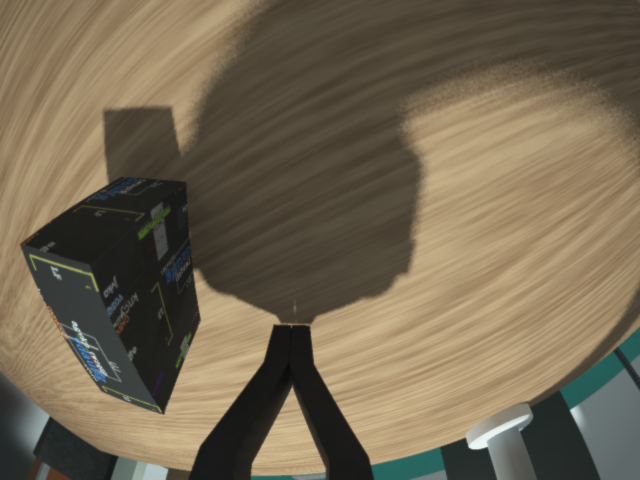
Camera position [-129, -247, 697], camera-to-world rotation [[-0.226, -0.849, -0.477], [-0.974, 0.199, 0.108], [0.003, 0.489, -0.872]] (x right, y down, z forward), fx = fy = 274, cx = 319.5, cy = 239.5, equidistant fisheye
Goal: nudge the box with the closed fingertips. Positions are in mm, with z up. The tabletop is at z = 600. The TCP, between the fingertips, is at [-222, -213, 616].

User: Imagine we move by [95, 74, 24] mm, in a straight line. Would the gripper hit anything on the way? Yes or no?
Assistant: Yes

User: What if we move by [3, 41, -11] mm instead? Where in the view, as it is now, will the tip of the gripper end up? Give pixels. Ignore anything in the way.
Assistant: [218, 326]
